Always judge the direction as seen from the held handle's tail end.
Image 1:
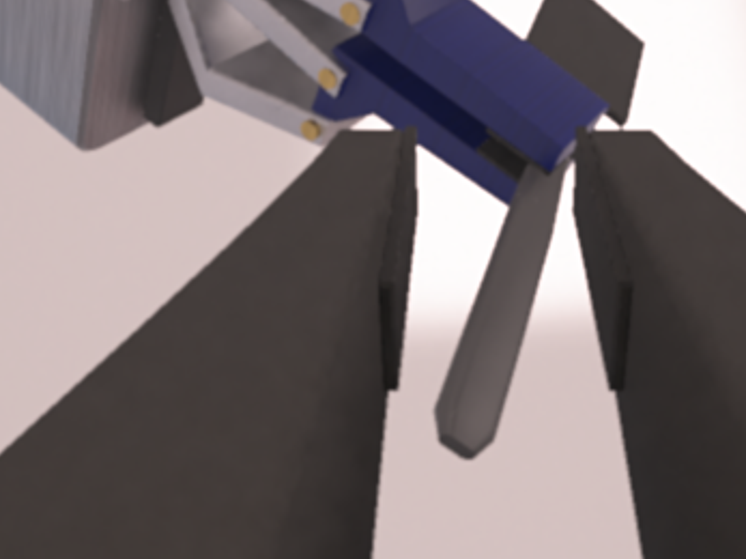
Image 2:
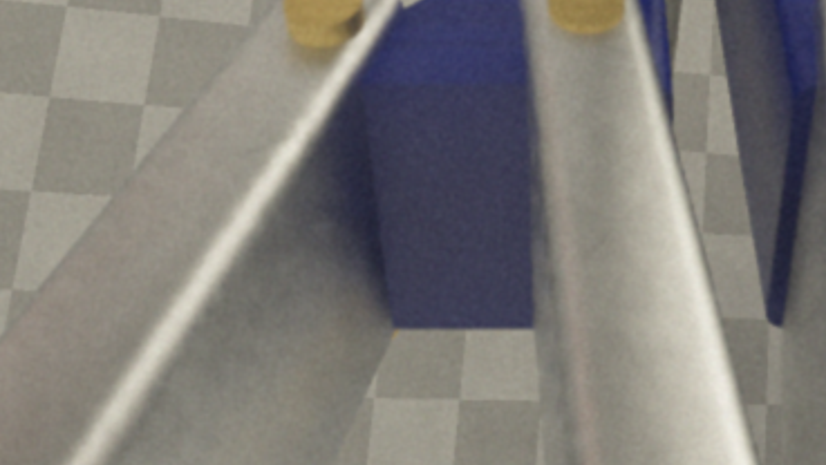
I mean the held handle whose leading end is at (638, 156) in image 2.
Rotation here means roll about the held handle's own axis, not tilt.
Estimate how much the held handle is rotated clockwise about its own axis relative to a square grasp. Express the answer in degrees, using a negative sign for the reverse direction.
-15
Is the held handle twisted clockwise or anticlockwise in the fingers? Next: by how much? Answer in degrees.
Anticlockwise, 15°
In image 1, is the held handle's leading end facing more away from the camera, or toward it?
Toward
